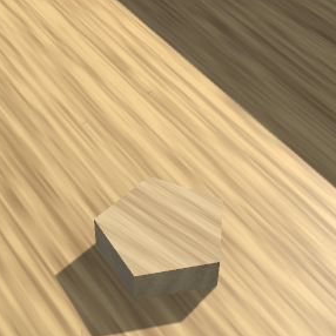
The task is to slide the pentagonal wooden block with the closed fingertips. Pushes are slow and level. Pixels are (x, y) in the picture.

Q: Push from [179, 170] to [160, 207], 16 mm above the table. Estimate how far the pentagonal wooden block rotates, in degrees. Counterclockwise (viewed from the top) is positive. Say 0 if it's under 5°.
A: 8
